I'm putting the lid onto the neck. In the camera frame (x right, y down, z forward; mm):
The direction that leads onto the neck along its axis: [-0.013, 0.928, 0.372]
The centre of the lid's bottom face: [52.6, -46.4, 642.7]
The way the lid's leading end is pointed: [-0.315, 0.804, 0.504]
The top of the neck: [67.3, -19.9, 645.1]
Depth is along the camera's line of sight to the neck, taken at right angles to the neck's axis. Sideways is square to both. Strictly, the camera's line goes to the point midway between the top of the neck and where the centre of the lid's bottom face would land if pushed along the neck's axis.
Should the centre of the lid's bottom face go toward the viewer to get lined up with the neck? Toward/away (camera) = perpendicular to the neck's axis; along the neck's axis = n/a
Yes
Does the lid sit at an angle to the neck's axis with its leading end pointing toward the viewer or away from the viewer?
Away
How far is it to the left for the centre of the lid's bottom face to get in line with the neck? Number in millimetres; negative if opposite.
-15.7
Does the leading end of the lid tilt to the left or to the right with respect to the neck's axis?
Left
